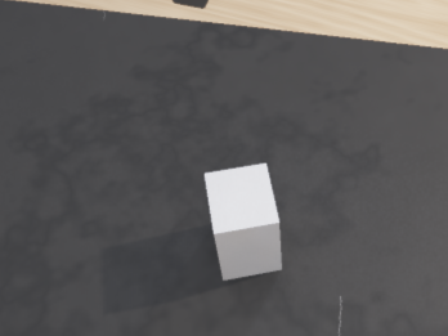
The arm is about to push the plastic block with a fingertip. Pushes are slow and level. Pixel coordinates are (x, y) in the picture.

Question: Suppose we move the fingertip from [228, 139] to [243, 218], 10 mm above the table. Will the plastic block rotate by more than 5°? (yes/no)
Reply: no
